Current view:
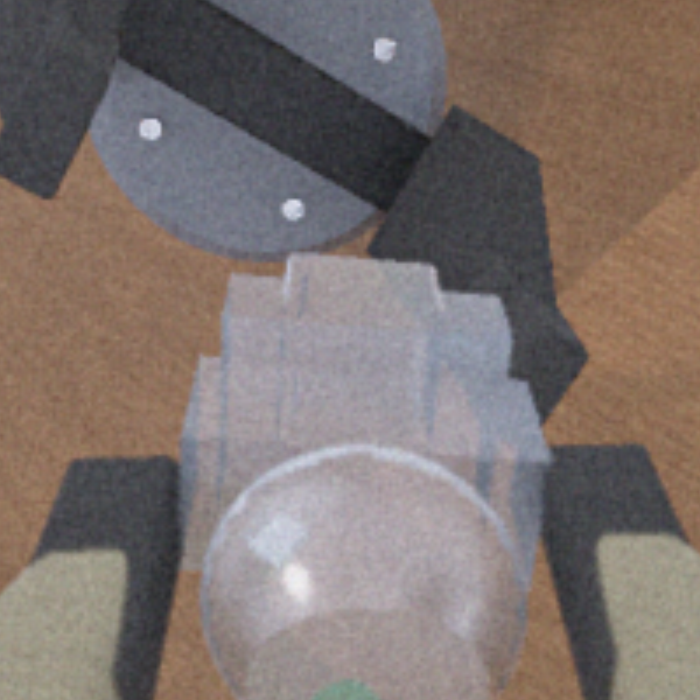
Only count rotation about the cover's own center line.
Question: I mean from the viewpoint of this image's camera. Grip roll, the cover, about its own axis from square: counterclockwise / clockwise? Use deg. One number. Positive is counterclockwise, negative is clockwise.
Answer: -6
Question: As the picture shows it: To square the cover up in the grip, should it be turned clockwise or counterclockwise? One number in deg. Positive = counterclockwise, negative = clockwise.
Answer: 6
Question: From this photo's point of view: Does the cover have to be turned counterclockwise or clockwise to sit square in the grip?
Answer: counterclockwise
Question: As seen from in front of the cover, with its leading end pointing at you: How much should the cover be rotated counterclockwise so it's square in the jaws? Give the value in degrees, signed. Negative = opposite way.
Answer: -6
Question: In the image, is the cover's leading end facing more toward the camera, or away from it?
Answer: away
